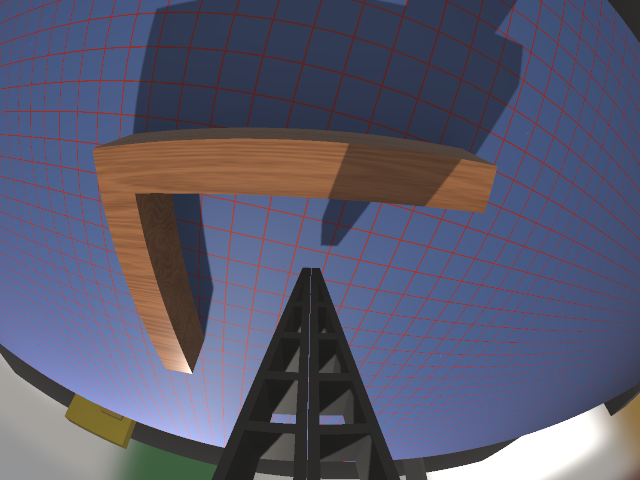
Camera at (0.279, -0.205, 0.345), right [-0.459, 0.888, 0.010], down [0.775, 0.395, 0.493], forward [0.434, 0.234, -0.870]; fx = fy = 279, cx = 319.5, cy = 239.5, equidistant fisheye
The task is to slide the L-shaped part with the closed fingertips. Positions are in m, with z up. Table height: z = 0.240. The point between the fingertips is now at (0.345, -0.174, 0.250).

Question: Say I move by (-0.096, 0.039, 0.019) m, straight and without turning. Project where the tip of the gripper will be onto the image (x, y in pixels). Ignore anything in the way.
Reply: (542, 142)

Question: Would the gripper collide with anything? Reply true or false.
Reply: true
